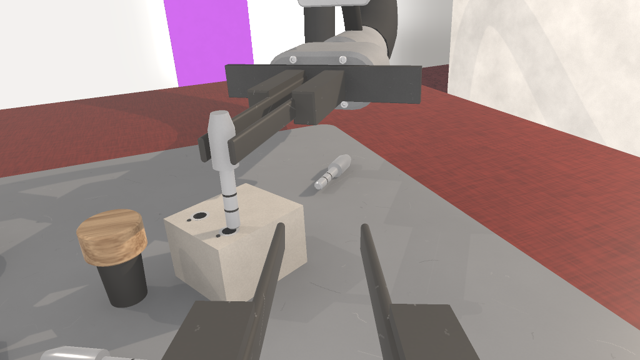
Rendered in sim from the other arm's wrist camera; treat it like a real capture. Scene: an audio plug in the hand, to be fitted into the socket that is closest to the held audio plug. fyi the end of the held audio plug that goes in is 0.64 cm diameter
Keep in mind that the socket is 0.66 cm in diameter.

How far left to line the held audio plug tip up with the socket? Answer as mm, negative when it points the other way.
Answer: 2
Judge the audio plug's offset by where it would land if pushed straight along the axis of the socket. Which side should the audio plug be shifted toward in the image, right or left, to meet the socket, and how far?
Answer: Left, 2 mm
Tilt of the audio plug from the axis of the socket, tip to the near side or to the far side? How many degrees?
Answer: Near side, 1 degree
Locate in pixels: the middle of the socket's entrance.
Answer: [229, 230]
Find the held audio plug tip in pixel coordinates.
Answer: [233, 226]
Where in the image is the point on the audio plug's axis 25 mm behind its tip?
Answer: [227, 176]
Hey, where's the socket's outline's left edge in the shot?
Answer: [221, 231]
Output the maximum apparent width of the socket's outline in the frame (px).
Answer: 15 px
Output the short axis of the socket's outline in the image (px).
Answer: 7 px
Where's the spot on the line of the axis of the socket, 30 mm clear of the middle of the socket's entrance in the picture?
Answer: [220, 170]
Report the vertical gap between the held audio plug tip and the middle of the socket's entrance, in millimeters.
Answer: 1 mm
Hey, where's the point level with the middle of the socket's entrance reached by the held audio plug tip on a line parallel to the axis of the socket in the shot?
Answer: [234, 229]
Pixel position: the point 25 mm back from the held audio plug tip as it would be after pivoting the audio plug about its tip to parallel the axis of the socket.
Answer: [226, 177]
